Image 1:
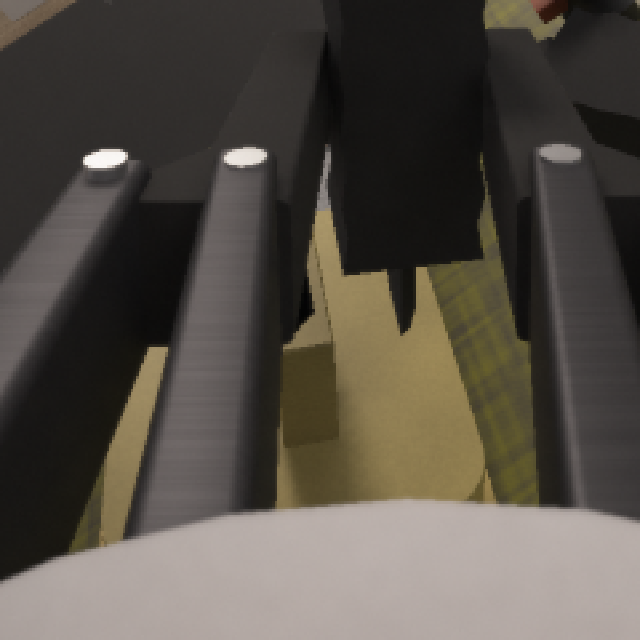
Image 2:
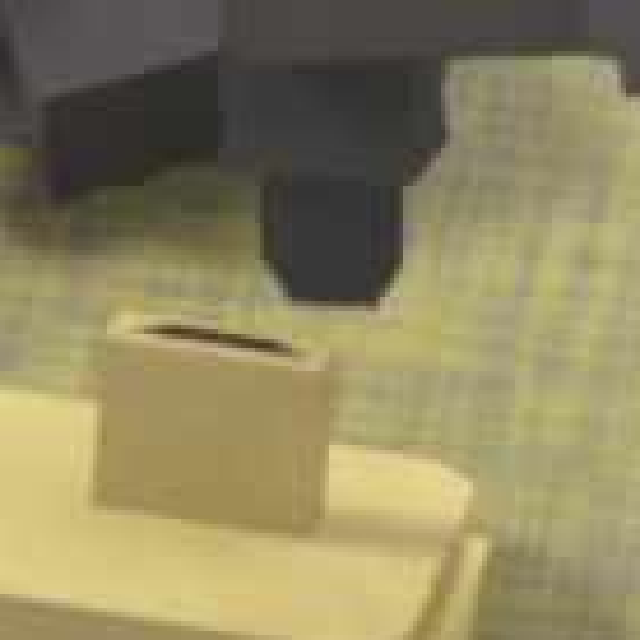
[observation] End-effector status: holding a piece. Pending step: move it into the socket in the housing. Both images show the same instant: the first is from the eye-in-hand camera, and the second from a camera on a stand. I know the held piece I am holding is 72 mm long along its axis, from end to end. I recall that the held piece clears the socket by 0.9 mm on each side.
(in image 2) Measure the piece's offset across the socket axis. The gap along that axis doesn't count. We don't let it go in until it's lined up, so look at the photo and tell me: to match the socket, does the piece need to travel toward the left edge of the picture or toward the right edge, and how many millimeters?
Toward the left edge, 13.4 mm

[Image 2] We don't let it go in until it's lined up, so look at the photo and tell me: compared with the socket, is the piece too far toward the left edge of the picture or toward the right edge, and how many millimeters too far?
Toward the right edge, 13.4 mm

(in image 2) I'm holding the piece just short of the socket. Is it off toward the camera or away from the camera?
It's off away from the camera.

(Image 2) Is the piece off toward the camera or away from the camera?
away from the camera

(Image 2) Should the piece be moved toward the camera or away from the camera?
toward the camera

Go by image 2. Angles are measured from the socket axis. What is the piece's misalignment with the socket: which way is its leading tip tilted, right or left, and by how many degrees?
Right, 5 degrees

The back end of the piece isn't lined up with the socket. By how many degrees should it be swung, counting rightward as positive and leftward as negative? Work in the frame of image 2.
+5°

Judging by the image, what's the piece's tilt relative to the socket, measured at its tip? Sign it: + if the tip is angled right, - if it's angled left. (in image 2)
5°

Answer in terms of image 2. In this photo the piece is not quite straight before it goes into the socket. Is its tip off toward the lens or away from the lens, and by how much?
Toward the lens, 3°
